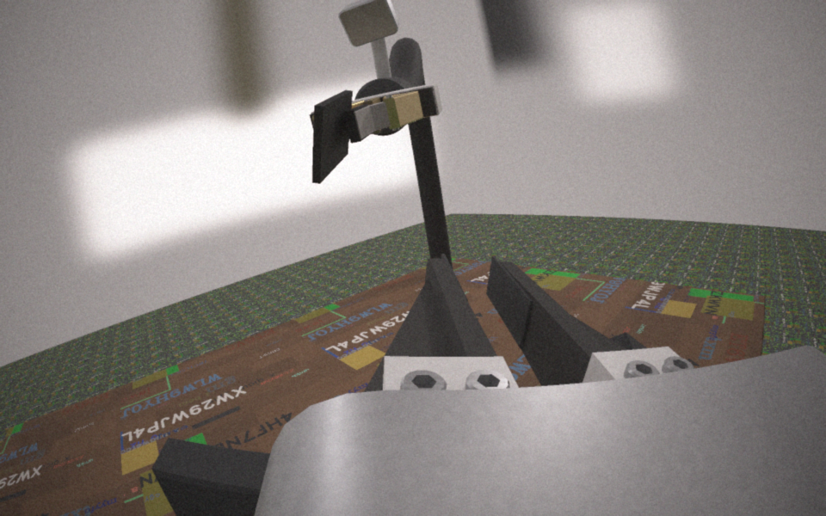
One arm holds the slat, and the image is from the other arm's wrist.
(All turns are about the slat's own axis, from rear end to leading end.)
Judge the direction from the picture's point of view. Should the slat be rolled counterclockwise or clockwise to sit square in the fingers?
Counterclockwise
